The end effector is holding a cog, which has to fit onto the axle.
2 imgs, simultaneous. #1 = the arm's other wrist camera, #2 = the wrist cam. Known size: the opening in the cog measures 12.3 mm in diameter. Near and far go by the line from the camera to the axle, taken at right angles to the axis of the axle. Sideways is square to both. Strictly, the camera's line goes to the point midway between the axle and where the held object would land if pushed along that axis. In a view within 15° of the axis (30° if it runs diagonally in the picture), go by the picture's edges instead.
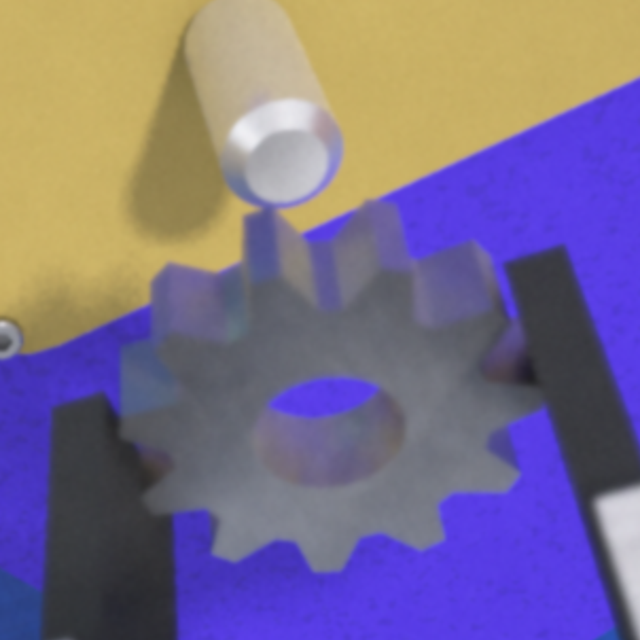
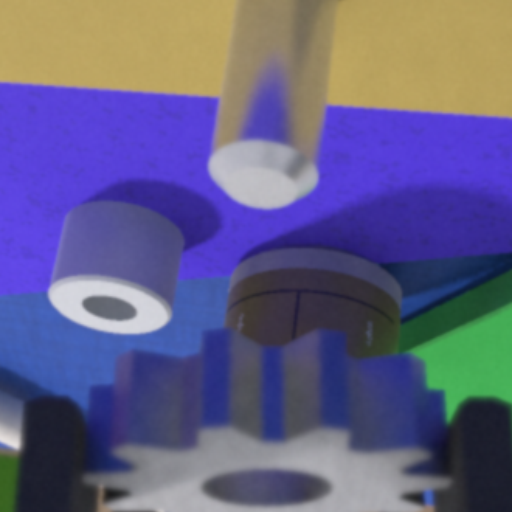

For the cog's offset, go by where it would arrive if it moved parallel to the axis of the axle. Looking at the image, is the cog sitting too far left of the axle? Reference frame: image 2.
No
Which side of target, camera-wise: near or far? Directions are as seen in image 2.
Near.
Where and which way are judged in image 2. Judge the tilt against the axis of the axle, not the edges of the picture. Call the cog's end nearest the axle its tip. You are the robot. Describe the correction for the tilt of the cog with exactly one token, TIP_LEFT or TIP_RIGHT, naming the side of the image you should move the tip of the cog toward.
TIP_RIGHT
